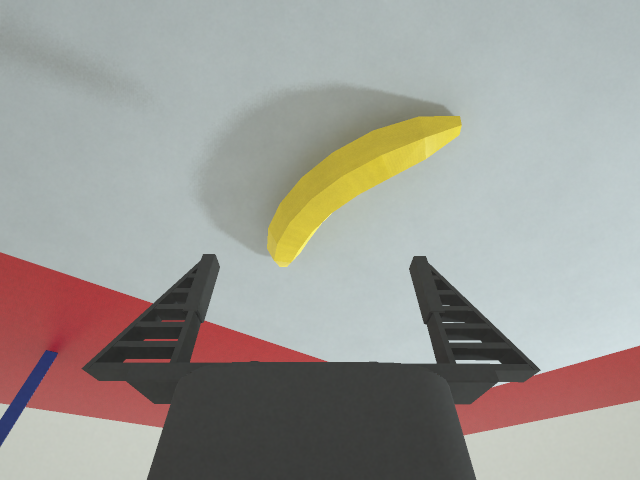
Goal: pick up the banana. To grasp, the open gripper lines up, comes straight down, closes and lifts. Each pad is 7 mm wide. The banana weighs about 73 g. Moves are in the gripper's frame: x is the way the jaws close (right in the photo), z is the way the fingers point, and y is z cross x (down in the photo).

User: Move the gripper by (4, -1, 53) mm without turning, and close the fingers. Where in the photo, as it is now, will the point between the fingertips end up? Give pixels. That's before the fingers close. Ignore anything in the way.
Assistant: (321, 193)

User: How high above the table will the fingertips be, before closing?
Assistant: 16 mm

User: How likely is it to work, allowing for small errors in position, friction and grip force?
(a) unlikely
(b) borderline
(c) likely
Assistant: a
